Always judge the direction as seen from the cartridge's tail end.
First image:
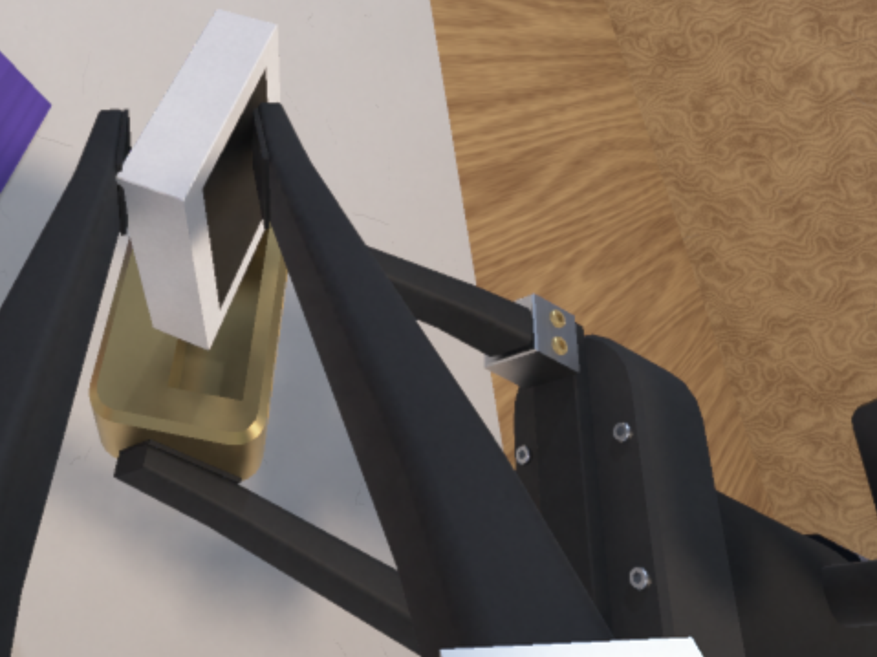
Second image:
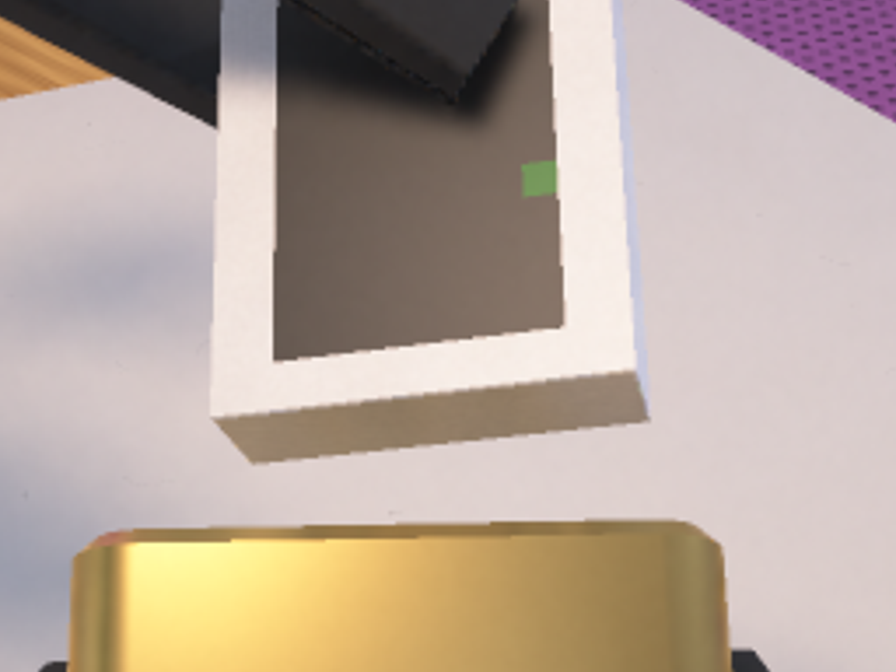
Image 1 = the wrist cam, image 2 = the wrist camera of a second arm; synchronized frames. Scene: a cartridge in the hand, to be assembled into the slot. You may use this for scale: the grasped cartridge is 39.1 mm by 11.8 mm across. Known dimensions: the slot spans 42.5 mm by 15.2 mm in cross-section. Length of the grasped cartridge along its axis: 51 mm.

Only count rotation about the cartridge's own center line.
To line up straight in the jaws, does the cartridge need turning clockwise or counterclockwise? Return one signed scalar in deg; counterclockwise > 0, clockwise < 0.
27
